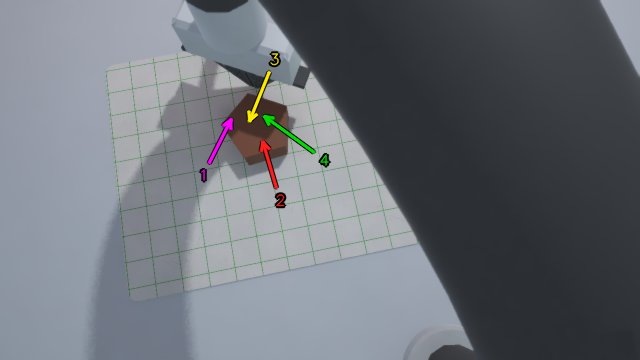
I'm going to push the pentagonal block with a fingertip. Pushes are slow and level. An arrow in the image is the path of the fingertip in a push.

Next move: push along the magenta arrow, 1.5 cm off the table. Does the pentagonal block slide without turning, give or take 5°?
No
